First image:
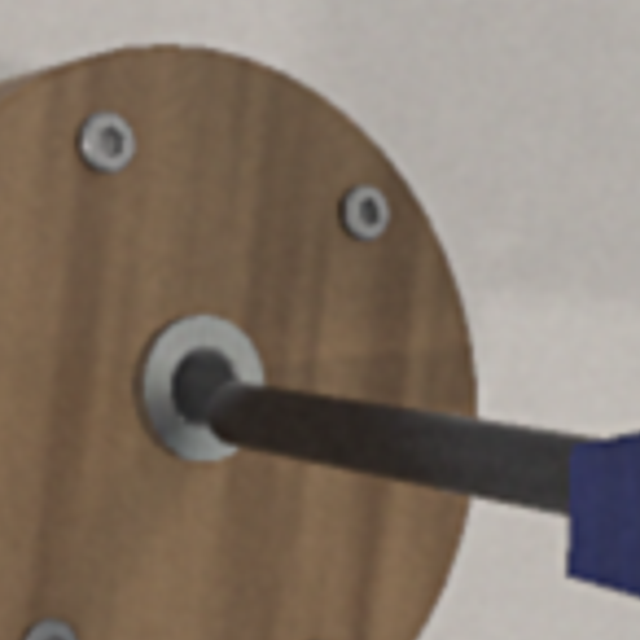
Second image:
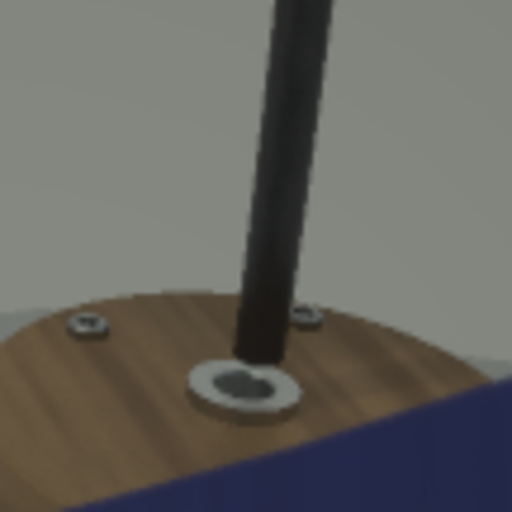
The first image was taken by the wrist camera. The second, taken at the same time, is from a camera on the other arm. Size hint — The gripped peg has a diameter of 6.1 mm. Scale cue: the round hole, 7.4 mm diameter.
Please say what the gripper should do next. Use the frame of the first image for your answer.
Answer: Swing the gripped peg's tail end 5.6 degrees toward the top of the picture and 4.8 degrees to the far side, pivoting on its tip. Move the gripped peg 2.4 mm toward the top of the picture. Then slide it straight in.

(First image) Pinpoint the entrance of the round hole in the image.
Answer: (206, 388)

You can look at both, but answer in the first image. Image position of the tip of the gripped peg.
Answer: (235, 414)

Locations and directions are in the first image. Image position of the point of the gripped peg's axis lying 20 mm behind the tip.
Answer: (356, 436)

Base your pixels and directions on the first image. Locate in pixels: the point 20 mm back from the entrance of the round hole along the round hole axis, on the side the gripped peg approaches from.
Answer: (337, 384)

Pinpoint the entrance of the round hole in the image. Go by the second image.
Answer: (244, 384)

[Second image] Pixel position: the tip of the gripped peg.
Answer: (258, 354)

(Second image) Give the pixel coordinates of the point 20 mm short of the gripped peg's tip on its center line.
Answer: (278, 203)

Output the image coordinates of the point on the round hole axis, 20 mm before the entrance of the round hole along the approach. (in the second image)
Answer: (266, 229)

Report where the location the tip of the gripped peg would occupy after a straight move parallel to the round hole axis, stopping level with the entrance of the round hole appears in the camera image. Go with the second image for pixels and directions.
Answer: (252, 393)

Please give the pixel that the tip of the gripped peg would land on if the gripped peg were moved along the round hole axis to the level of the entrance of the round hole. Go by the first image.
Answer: (203, 414)

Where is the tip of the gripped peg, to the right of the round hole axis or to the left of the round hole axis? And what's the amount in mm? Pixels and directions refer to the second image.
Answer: 1.1 mm right

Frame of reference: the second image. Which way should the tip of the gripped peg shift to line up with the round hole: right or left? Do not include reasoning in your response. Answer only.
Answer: Left
